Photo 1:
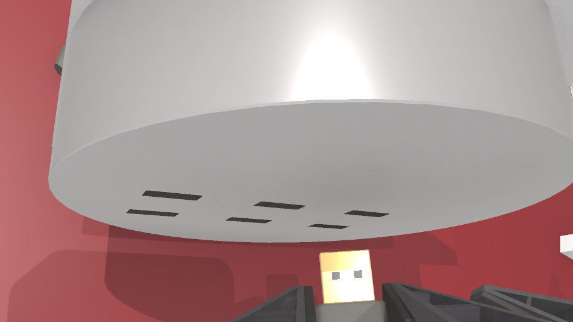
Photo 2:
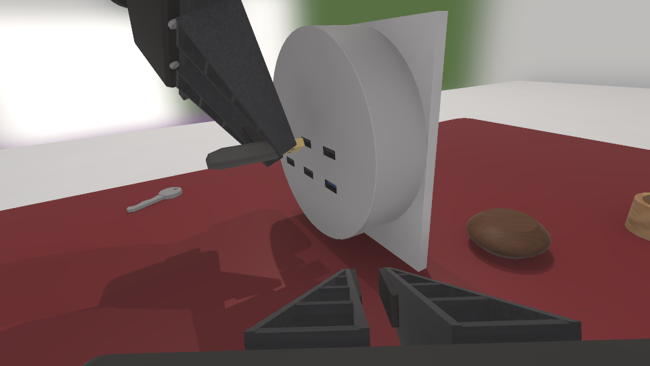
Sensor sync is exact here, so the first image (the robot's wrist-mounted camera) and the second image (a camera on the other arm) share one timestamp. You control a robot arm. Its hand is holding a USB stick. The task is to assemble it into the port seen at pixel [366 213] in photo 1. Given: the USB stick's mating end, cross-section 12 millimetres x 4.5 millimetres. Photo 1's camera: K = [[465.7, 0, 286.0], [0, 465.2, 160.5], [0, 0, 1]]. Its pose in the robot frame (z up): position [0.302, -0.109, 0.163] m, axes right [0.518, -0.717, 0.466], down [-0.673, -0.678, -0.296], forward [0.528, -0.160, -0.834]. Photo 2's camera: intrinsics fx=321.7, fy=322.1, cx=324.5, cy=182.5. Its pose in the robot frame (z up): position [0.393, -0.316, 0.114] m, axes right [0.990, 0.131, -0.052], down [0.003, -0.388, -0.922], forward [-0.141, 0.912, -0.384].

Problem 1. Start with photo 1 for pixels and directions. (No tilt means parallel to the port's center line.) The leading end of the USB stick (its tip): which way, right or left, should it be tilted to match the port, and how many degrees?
Right, 2°
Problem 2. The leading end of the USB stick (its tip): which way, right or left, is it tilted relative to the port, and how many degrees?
Left, 2°
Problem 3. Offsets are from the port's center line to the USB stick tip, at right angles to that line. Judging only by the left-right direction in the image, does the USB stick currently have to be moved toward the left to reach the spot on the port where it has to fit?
No
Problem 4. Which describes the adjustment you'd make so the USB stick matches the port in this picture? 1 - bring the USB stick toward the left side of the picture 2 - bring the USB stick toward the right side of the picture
2
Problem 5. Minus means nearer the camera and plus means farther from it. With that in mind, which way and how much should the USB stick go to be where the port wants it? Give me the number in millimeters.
+9.8 mm
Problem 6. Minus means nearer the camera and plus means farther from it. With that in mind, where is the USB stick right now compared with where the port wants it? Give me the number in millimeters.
-9.8 mm
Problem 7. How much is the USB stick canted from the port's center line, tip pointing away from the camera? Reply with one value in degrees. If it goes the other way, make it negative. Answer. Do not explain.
0
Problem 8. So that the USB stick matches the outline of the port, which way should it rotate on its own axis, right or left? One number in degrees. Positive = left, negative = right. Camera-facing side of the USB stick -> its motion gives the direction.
-30
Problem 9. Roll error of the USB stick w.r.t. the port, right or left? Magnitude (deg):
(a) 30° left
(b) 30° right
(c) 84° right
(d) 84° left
a
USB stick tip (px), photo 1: (343, 252)
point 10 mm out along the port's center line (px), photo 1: (370, 250)
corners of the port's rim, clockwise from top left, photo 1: (342, 213), (353, 210), (390, 213), (379, 217)
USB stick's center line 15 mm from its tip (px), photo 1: (350, 316)
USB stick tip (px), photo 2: (299, 145)
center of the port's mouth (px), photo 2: (329, 152)
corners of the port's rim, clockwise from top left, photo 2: (322, 145), (335, 151), (335, 160), (323, 154)
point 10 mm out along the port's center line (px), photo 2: (312, 156)
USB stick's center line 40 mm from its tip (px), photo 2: (224, 158)
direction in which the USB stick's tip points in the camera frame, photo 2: [0.85, -0.22, 0.47]
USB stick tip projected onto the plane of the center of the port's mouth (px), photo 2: (318, 141)
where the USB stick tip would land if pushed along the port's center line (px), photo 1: (340, 207)
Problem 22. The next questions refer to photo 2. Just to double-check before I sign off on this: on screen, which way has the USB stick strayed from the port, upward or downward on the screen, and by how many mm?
Upward, 7.2 mm
